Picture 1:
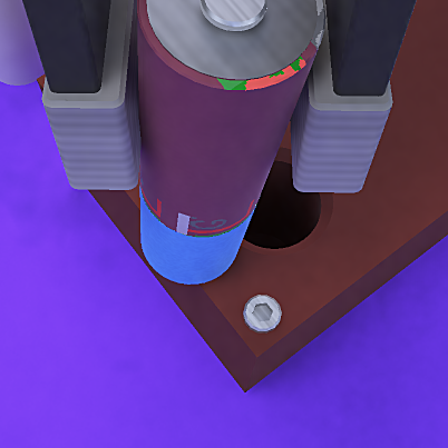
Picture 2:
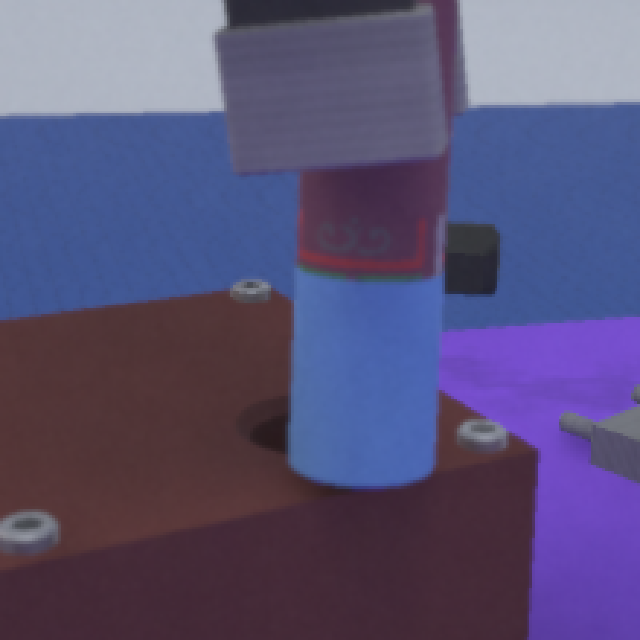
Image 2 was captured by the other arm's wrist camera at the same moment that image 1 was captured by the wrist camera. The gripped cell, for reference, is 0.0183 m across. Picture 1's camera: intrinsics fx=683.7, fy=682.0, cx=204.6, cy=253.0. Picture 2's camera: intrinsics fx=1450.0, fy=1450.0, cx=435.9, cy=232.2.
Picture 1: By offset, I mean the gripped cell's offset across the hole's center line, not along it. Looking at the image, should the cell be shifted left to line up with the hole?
No
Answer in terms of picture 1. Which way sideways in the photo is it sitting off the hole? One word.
left
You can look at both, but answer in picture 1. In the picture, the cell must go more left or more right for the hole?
More right
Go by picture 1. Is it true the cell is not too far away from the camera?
Yes
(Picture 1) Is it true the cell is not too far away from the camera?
Yes
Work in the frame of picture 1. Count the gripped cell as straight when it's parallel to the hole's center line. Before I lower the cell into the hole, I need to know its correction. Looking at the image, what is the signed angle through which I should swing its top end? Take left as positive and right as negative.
5°
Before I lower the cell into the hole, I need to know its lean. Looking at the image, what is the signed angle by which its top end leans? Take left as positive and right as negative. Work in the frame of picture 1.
-5°
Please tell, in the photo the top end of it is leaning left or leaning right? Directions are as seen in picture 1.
right
